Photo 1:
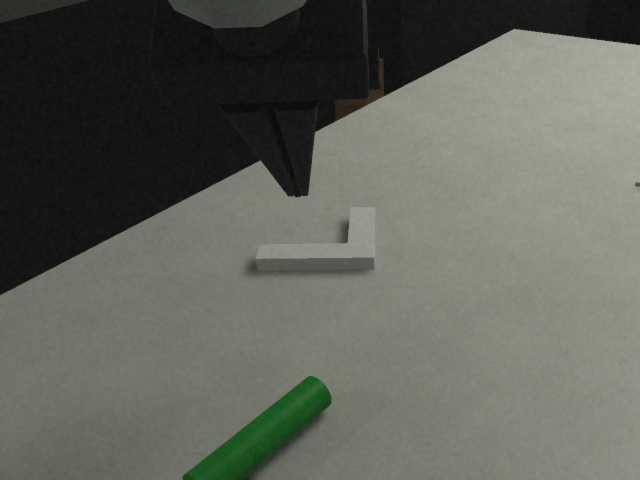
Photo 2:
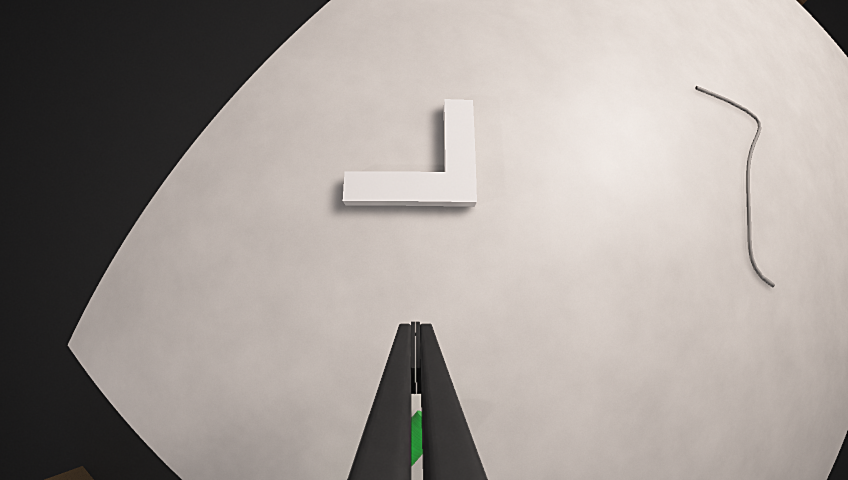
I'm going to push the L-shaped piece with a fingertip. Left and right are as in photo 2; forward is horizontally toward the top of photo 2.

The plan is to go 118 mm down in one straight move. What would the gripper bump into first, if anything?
Nothing
